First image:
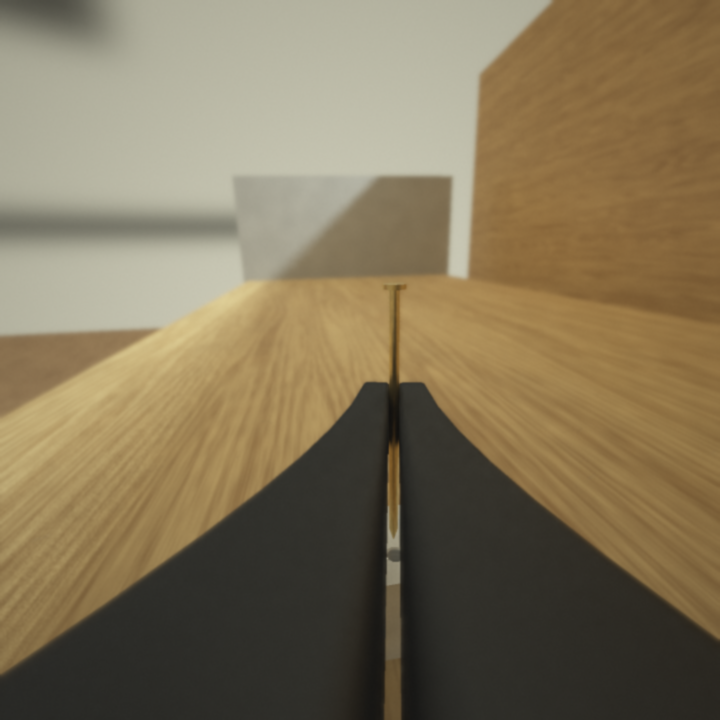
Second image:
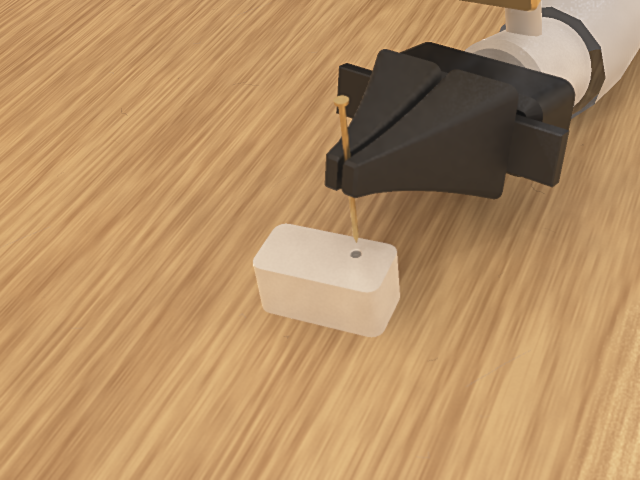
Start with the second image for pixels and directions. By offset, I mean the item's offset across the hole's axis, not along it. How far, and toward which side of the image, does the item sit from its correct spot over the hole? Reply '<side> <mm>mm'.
right 0.6mm
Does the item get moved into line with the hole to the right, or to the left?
left
